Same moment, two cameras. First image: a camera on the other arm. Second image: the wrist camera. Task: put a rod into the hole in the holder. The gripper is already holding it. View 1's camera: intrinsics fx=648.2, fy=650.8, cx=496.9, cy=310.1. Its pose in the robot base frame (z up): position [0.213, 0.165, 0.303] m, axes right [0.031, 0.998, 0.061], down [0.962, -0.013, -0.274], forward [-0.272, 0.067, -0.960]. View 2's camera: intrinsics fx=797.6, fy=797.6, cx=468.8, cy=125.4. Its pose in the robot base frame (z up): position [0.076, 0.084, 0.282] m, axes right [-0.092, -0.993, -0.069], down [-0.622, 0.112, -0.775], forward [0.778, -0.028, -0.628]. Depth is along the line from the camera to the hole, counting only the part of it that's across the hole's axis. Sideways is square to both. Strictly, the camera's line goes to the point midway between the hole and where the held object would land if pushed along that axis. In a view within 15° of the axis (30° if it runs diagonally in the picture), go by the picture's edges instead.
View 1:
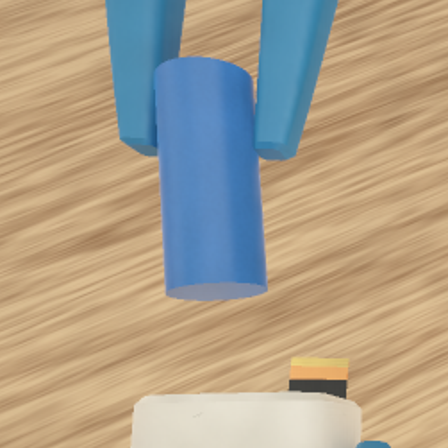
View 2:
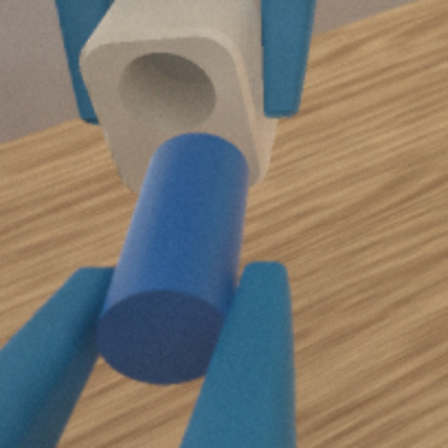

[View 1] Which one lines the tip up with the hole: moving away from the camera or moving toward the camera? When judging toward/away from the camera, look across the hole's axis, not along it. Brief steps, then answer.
View 1: tip at (218, 292), hole at (249, 397)
View 2: tip at (199, 174), hole at (167, 93)
Let g be the gap along the axis, d the offset away from view 1's camera, and s the offset to the right in view 1
s ≈ -5.6 mm
In view 1 it looks 17.8 mm out along the axis: 1.0 g - 0.06 d = 17.8
In view 2 it looks 9.7 mm across the axis (right is positive): 0.8 d - 0.6 s = 9.7
Solving: g = 18.3 mm, d = 7.9 mm
Answer: toward
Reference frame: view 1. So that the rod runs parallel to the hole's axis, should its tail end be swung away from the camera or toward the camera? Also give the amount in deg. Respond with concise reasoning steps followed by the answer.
Tip at (218, 292)
30 mm back along its center line: (207, 124)
If it were straight, that would be at (227, 127)
The difference has a component of 1.9 px toward the camera
At about 2.5 px/mm, that's 1.9 / 2.5 = 0.8 mm
Its tail end leans asin(0.8 / 30) = 2° that way, so its tip points away from the camera
Answer: away, 2°
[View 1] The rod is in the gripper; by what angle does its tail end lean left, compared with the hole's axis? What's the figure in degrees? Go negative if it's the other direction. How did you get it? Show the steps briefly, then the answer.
Tip at (218, 292)
30 mm back along its center line: (207, 124)
If it were straight, that would be at (227, 127)
The difference has a component of 19.6 px left
At about 6.19 px/mm, that's 19.6 / 6.19 = 3.2 mm
Its tail end leans asin(3.2 / 30) = 6° that way, so its tip points right
Answer: 6
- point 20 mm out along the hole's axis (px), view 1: (255, 273)
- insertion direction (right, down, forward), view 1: [0.03, 0.98, -0.19]
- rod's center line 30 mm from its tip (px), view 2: (173, 295)
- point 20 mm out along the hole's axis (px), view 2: (139, 158)
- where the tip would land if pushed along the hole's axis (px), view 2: (218, 114)
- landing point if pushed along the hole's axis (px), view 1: (211, 400)
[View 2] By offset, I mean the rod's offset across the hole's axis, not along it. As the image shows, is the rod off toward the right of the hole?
Yes
